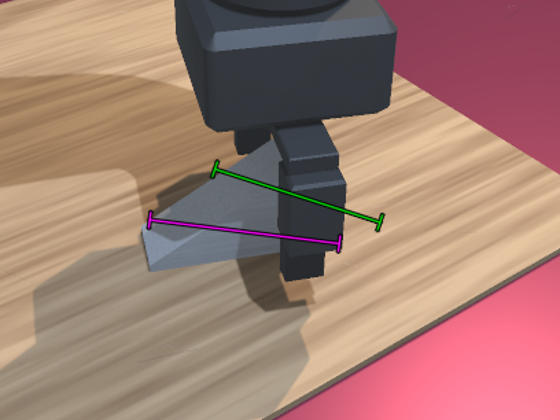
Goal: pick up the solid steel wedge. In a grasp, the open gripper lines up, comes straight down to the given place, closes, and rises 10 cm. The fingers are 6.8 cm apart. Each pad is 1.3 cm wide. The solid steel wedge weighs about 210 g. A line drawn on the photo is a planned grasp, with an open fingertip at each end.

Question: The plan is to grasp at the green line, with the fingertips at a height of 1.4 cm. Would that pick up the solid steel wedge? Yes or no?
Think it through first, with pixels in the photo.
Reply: Open fingertips: (214, 169) and (379, 222)
Way in: clear.
The fingers overlap it by 2.4 cm from their tips.
They meet a corner or a slope.
That's too steep for friction to hold.
Answer: No
